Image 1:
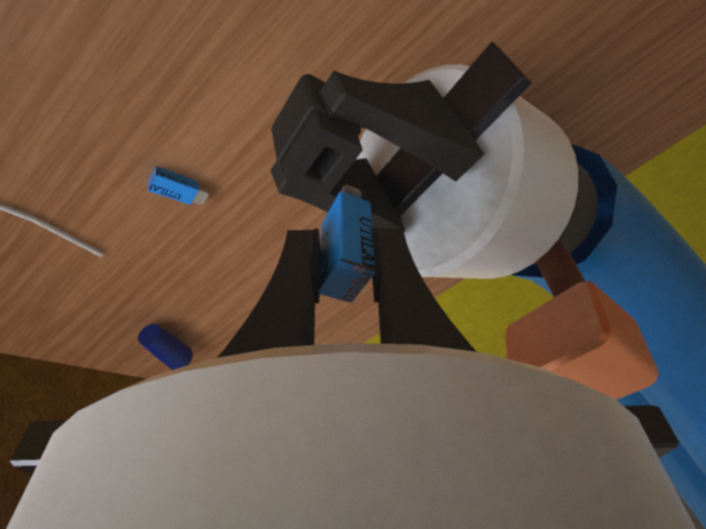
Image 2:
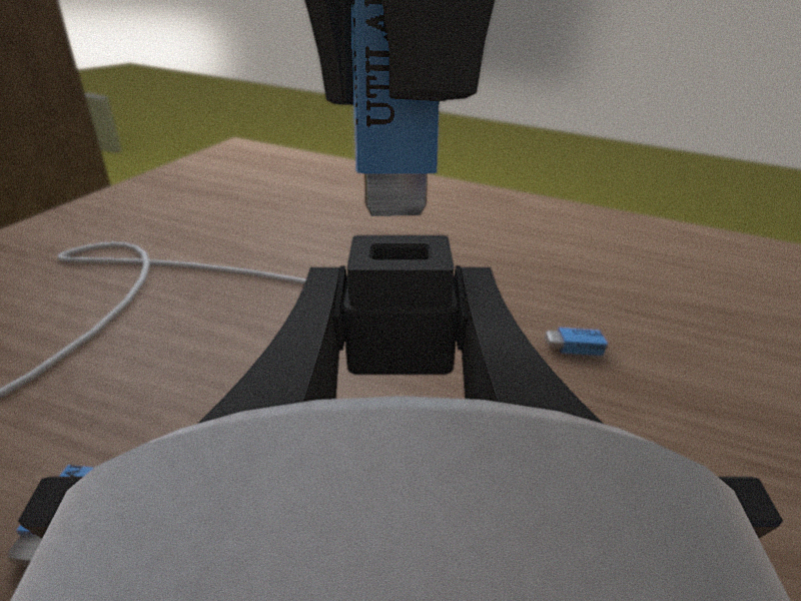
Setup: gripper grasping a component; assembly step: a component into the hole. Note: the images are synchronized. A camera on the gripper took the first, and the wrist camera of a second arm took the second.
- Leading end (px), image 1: (344, 198)
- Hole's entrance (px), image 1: (323, 165)
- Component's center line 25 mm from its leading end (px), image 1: (346, 266)
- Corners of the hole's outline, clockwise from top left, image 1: (325, 147), (342, 154), (321, 181), (305, 175)
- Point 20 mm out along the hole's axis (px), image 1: (338, 219)
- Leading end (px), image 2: (394, 213)
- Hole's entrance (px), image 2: (400, 251)
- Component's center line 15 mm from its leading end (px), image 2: (395, 116)
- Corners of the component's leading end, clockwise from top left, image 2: (369, 212), (417, 211), (421, 215), (371, 216)
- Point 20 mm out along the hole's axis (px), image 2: (400, 142)
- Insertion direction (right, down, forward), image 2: [0.00, 0.83, 0.56]
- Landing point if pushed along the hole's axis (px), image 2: (395, 265)
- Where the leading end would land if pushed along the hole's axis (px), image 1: (337, 174)
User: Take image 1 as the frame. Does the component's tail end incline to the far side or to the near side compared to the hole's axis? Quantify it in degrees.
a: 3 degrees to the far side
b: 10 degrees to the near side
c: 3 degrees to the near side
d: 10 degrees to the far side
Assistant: b
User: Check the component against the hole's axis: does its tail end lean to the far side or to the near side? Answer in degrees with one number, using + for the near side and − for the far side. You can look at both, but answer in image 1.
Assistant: 10
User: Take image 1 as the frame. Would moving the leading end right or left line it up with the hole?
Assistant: Left
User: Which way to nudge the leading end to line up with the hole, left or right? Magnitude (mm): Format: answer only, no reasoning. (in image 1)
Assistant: Left, 3.0 mm
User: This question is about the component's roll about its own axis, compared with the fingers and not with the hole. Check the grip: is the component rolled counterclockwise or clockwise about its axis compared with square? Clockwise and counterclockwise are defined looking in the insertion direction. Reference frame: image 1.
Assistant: Clockwise
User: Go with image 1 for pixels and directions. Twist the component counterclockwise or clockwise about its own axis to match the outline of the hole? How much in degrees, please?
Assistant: Clockwise, 8 degrees
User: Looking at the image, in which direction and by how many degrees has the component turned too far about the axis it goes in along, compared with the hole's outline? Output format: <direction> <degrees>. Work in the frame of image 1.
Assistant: counterclockwise 8
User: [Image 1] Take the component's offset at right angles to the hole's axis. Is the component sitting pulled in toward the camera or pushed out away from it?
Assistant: Pushed out away from the camera, 4.4 mm.
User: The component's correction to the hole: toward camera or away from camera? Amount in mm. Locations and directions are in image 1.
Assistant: Toward camera, 4.4 mm.
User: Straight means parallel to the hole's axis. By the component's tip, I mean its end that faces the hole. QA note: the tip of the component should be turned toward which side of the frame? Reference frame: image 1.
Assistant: Left
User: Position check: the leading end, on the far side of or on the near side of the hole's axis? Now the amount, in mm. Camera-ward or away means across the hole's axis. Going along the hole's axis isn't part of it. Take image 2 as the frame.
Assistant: Near side, 5.2 mm
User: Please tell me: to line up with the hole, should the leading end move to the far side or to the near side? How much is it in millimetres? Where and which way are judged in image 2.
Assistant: Far side, 5.2 mm
